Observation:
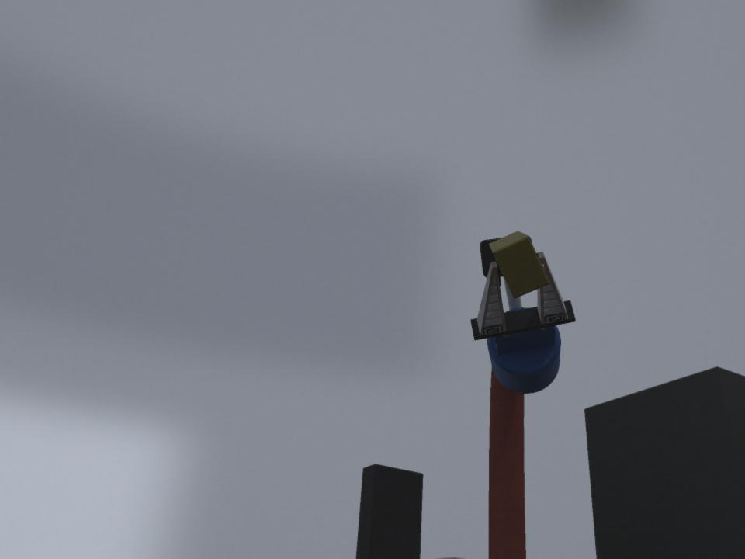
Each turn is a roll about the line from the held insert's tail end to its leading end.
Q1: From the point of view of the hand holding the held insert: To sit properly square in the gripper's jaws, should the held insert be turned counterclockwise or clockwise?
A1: counterclockwise
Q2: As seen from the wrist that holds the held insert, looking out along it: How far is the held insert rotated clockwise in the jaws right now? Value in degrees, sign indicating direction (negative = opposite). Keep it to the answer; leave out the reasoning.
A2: +13
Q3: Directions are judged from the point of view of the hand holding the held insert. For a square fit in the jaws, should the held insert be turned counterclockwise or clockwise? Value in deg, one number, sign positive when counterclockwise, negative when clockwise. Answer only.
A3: +13
